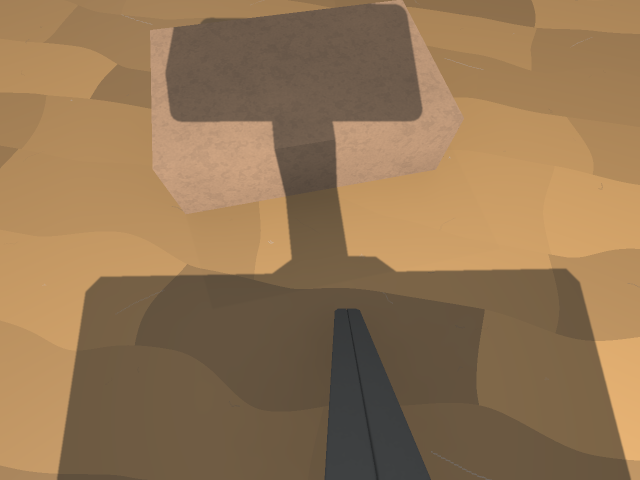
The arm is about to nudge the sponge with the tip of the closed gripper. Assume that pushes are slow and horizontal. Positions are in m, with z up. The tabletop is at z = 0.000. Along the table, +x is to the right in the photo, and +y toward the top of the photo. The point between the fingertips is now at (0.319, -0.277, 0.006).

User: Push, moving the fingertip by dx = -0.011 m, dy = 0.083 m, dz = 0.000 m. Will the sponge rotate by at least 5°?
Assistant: Yes.

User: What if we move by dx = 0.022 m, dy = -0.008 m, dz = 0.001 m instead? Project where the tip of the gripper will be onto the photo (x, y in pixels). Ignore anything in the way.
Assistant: (423, 343)

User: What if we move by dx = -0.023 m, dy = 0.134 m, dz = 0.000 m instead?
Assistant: (287, 25)

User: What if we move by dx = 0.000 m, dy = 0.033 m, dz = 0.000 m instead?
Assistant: (343, 218)

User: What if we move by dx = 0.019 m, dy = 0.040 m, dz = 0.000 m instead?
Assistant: (397, 201)
